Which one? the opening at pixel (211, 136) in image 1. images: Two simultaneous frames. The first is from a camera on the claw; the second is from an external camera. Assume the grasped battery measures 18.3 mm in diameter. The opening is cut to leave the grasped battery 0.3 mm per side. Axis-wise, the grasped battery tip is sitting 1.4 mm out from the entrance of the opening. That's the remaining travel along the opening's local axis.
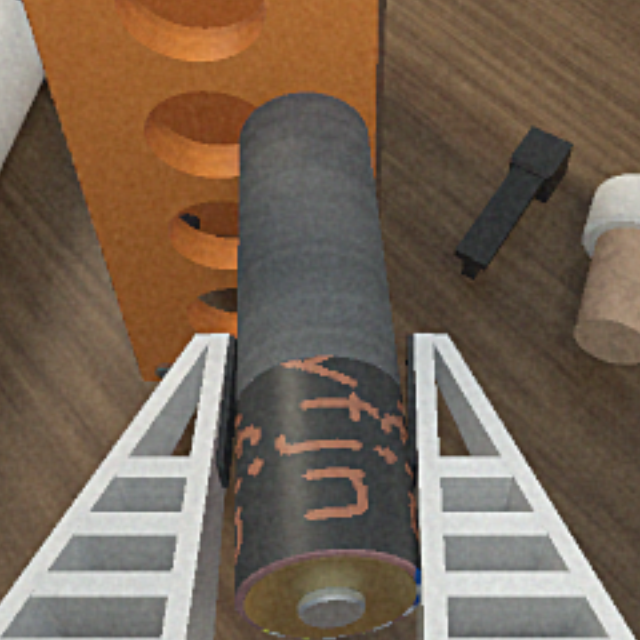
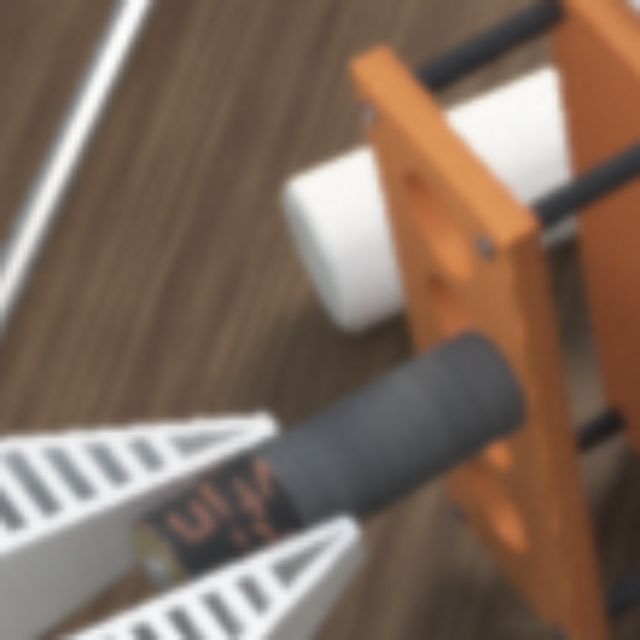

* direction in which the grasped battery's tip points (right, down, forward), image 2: [0.77, -0.53, 0.36]
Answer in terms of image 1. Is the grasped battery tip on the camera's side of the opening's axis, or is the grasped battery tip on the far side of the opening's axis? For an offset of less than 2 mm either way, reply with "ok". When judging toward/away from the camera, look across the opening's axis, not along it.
camera's side
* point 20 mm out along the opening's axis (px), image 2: (355, 385)
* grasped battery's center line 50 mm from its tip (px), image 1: (322, 457)
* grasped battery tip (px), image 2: (494, 378)
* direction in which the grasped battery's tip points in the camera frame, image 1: [-0.09, -0.65, 0.75]
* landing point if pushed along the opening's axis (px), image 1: (304, 132)
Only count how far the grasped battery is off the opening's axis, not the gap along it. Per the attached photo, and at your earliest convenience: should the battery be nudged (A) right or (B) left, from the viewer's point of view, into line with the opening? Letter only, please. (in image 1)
B
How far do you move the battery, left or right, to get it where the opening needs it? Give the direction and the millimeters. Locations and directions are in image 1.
13.1 mm left
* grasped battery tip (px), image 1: (304, 140)
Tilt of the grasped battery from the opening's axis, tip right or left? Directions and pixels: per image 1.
left
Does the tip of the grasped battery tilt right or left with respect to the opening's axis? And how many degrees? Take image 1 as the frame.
left, 4°
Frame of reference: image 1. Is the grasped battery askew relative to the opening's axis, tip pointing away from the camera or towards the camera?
away
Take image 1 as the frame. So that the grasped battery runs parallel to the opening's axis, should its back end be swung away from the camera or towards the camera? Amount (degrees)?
away, 8°
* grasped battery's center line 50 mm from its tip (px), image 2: (241, 526)
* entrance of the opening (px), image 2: (458, 326)
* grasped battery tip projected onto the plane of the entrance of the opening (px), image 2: (502, 374)
